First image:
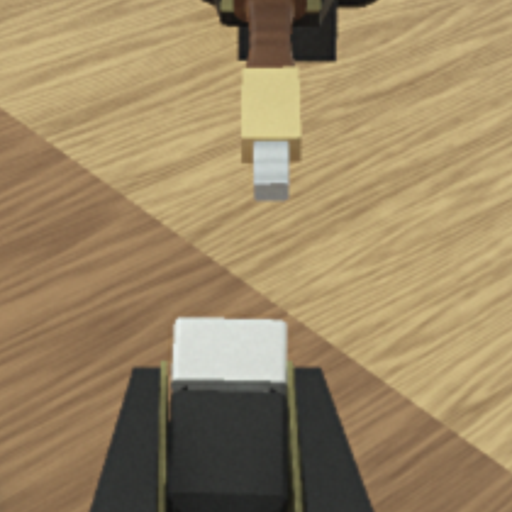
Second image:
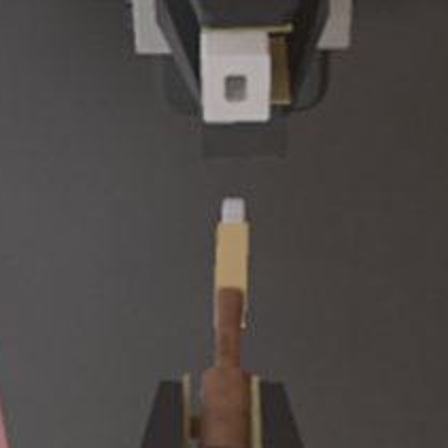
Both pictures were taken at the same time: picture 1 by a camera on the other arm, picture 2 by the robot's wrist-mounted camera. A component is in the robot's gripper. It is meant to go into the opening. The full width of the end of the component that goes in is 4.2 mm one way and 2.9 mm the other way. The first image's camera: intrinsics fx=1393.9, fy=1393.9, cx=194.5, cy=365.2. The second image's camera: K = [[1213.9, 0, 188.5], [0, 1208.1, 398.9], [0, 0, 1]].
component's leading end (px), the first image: (271, 192)
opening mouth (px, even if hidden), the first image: (229, 352)
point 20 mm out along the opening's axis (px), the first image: (233, 224)
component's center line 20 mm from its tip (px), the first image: (270, 83)
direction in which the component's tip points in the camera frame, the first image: [-0.03, 0.76, -0.64]
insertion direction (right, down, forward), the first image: [-0.04, 0.74, -0.67]
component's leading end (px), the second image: (233, 211)
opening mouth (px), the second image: (235, 88)
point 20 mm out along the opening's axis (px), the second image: (237, 164)
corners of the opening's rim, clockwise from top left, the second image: (224, 75), (247, 75), (247, 102), (224, 102)
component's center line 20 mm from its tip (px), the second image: (229, 303)
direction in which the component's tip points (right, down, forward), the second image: [0.05, -0.72, 0.70]
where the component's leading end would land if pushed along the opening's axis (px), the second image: (231, 113)
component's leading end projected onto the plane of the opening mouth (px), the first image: (271, 348)
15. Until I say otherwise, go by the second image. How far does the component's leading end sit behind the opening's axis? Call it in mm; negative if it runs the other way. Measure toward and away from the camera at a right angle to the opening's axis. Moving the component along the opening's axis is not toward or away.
4
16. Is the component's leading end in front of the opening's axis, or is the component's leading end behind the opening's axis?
behind
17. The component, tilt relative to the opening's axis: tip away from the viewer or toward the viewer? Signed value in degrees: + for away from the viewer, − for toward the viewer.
0
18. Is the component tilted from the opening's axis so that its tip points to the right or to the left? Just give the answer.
right
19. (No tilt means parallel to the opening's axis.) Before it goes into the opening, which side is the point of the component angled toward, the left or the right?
It's angled toward the right.
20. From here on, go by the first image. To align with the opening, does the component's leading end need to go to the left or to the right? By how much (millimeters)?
4 mm left
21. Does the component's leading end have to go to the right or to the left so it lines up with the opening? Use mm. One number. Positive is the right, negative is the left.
-4
